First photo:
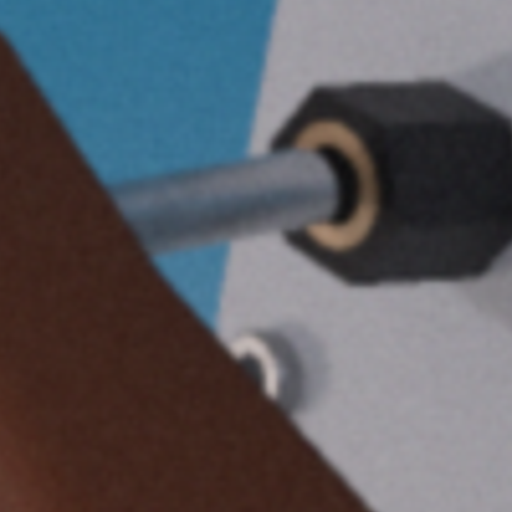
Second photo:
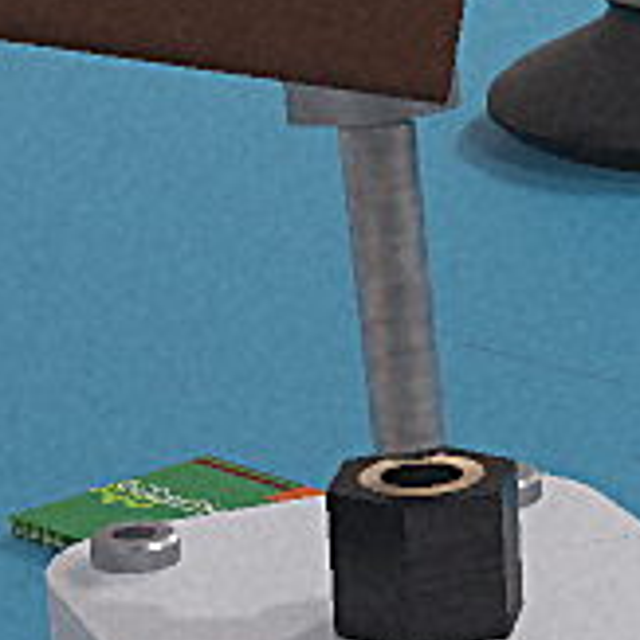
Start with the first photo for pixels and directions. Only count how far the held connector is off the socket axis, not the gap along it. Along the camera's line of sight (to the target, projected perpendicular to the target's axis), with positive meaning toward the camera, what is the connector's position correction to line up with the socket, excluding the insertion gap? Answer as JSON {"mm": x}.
{"mm": -0.6}

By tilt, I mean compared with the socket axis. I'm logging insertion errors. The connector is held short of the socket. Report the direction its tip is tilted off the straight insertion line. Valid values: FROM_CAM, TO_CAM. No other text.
TO_CAM

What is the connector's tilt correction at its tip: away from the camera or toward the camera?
The tip needs 3° away from the camera.

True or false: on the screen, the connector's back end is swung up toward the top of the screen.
False
